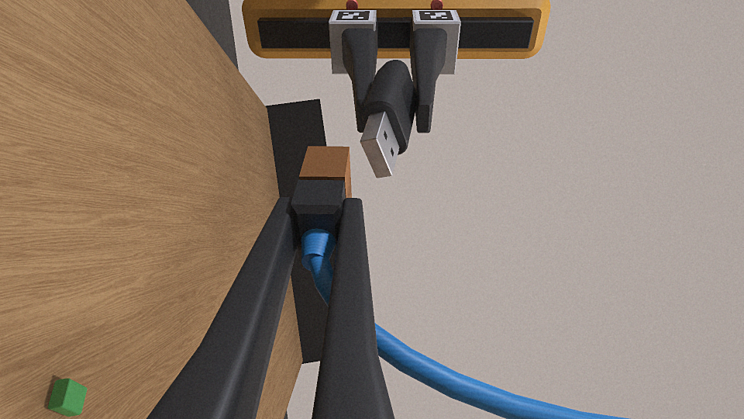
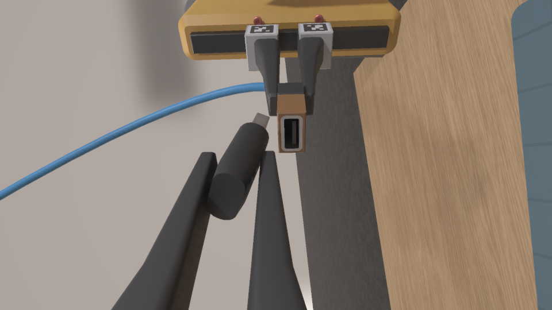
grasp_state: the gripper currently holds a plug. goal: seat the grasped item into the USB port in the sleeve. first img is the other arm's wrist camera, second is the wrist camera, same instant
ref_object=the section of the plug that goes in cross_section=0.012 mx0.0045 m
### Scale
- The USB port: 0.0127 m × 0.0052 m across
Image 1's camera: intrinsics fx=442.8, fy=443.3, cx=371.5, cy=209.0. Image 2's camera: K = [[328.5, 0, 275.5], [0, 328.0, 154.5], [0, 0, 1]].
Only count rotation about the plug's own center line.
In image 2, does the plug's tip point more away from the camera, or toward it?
Away
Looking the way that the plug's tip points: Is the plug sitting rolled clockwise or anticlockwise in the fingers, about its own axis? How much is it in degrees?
Clockwise, 20°
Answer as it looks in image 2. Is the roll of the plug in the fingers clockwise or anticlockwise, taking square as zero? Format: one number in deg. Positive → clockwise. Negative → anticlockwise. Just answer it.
20
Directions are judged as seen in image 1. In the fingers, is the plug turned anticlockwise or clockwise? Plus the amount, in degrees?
Anticlockwise, 20°
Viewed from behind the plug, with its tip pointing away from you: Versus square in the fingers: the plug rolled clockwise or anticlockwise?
Clockwise
